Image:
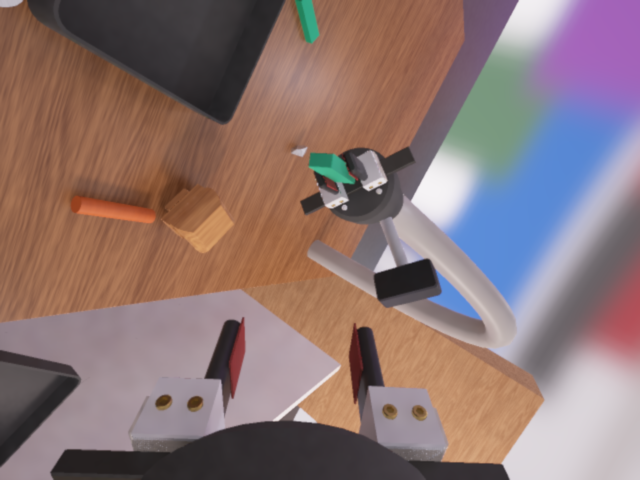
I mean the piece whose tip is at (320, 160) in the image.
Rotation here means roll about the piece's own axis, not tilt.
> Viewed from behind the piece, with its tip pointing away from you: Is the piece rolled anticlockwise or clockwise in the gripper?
Anticlockwise
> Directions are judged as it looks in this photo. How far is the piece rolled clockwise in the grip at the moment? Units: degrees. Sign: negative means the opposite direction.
31
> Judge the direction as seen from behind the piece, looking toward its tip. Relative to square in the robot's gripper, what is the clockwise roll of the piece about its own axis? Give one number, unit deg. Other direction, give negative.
-31
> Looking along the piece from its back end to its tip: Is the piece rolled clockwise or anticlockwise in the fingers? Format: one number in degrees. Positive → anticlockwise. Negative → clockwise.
31
